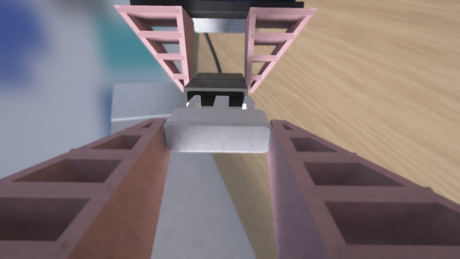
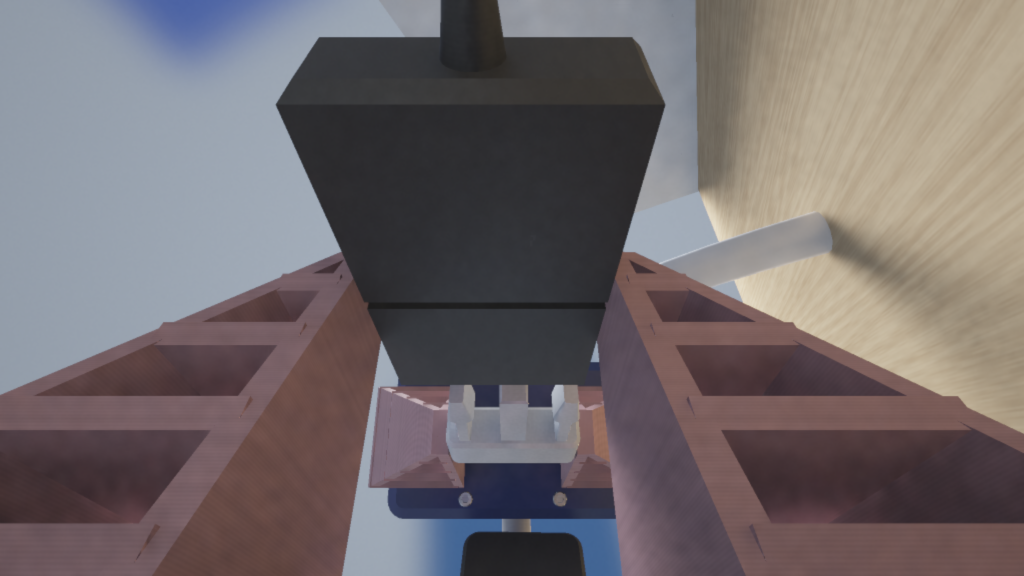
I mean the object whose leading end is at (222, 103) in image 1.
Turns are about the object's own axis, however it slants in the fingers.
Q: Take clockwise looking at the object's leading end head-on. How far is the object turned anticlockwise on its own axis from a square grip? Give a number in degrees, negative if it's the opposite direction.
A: 0
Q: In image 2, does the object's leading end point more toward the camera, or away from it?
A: Toward
